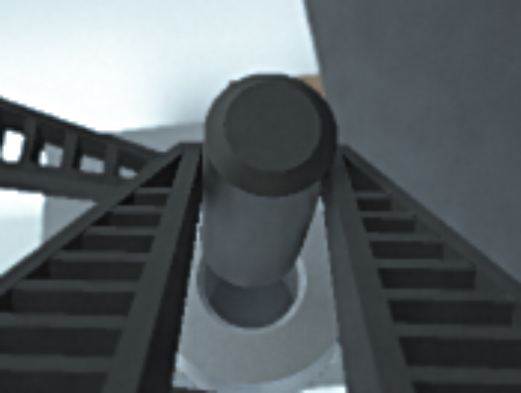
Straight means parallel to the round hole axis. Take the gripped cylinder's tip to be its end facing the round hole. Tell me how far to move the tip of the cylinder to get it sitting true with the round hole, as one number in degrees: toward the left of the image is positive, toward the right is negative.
-3.3°
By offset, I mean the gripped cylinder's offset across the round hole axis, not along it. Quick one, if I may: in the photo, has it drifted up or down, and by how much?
Up, 2.4 mm
